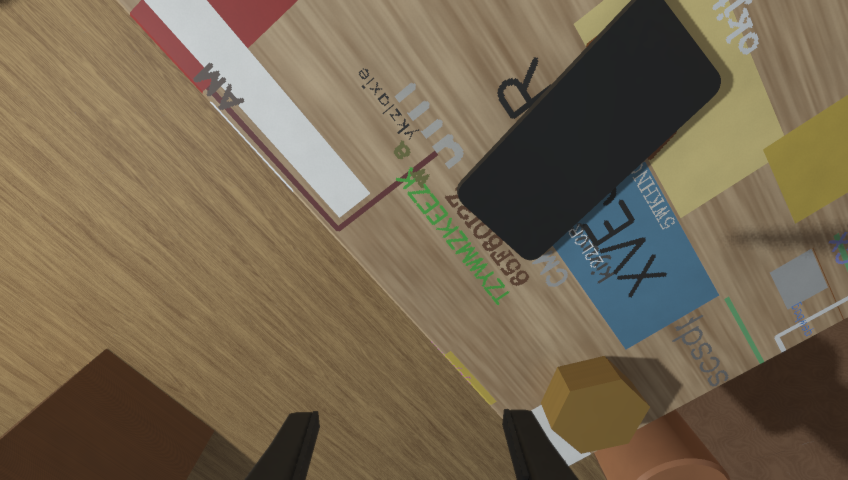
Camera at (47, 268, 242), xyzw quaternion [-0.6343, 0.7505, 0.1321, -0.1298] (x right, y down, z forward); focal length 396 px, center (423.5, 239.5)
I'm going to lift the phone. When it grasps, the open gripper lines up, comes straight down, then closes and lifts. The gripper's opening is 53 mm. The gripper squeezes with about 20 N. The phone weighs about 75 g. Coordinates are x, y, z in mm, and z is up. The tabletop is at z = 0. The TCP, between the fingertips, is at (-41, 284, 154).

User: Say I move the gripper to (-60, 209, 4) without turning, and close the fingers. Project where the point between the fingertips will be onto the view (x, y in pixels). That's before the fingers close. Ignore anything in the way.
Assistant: (530, 242)

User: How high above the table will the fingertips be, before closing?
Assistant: 4 mm

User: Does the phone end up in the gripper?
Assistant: No

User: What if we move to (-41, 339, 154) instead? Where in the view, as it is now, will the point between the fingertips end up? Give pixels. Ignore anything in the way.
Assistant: (227, 444)

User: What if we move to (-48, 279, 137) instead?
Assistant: (429, 390)
